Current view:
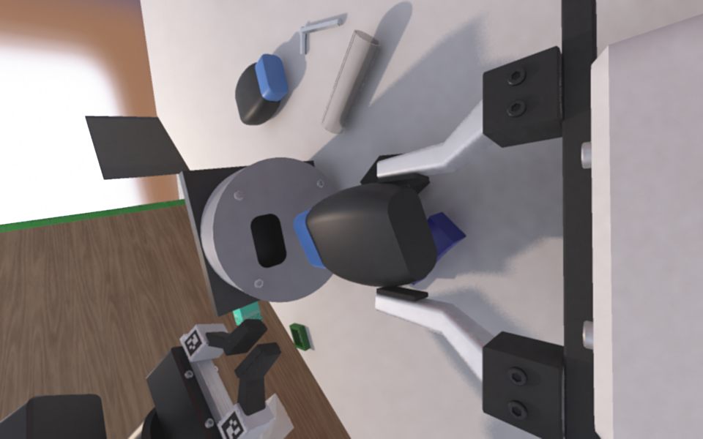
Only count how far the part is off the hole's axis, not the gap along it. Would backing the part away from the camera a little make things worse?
Yes

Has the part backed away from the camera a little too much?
Yes

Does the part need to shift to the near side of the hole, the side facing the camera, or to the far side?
near

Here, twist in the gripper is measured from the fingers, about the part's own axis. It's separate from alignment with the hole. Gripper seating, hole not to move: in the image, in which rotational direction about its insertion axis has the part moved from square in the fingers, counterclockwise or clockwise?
Counterclockwise

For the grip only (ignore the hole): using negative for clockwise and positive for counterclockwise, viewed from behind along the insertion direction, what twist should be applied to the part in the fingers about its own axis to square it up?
-26°

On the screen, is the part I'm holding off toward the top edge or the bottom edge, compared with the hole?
top

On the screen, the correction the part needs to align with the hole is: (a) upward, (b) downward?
(b) downward

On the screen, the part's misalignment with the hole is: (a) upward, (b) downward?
(a) upward

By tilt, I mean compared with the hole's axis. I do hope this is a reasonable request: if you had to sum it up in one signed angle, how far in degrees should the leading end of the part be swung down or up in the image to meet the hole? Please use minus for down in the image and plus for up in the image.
+3°

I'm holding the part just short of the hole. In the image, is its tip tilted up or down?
Down

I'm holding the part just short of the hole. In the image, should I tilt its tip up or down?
Up

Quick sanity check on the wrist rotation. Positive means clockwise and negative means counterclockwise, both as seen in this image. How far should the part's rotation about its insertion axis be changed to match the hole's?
13°

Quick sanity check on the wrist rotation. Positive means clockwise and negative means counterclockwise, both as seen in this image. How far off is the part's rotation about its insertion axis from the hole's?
-13°
